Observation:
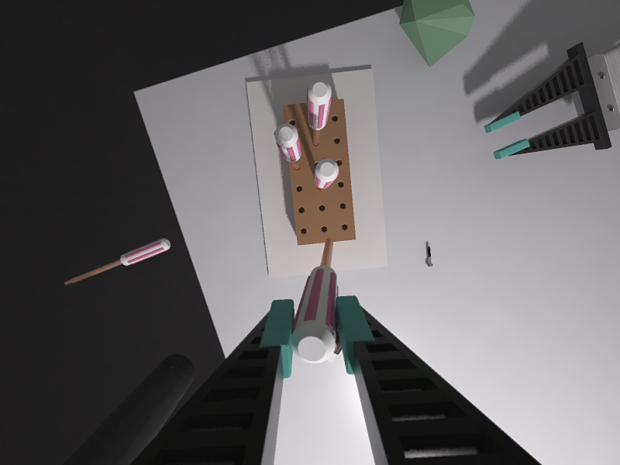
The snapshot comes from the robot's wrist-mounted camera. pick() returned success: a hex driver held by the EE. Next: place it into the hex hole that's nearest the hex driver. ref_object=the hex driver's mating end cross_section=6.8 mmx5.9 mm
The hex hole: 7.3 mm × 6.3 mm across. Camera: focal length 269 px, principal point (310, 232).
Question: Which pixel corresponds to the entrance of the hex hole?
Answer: (324, 229)
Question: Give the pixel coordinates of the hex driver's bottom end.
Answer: (329, 240)
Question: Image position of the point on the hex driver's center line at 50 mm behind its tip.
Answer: (326, 258)
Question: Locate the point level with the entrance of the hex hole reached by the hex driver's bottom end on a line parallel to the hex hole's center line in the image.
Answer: (324, 231)
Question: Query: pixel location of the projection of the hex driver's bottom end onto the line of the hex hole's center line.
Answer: (329, 237)
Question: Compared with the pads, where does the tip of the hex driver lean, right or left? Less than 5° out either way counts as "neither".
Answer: Right
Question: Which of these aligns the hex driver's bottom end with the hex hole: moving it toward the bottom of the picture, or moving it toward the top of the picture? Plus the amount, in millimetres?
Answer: Up, 3 mm
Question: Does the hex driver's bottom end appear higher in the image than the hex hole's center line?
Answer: No
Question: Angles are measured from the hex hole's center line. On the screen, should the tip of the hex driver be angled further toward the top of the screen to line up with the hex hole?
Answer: No
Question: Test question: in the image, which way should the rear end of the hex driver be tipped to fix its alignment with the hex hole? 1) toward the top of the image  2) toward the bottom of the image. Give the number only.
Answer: 1
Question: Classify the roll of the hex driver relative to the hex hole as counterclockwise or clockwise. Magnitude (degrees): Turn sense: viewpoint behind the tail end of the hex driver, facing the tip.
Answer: Unclear from this view: somewhere between 11° clockwise and 30° counterclockwise. I'd look again from closer, or from another side.
